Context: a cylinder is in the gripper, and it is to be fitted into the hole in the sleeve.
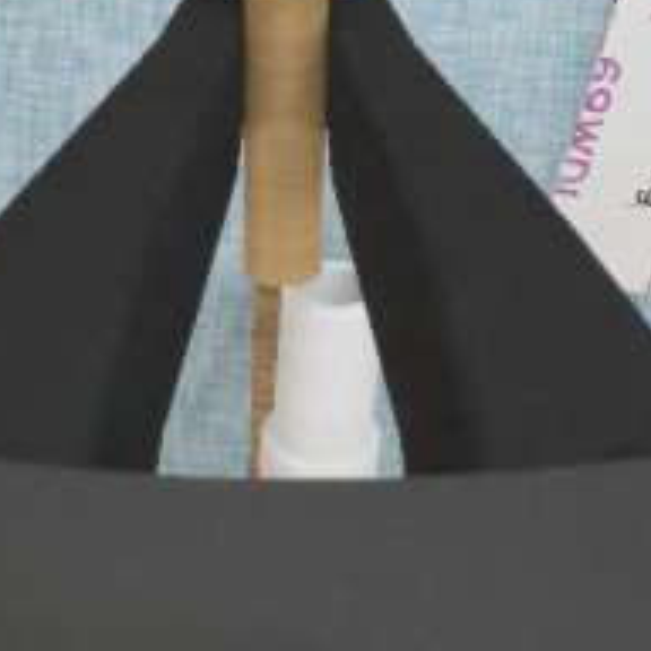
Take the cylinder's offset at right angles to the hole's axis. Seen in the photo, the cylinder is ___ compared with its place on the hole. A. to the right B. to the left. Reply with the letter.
B
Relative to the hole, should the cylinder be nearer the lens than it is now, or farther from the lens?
Farther
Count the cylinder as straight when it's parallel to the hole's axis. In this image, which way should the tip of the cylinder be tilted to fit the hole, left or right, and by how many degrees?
Left, 2 degrees
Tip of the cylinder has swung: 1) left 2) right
2
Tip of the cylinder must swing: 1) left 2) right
1
